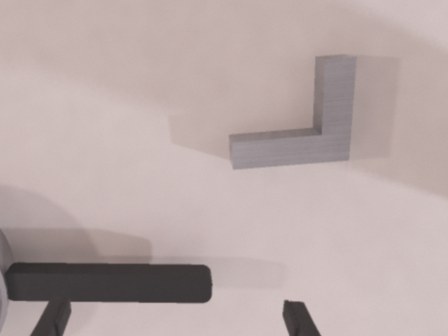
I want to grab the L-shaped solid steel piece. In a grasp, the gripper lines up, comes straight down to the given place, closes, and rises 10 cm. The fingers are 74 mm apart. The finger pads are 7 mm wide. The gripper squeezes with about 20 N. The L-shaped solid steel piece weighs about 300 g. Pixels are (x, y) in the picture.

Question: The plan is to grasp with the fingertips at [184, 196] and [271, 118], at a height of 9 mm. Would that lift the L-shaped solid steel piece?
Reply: No.
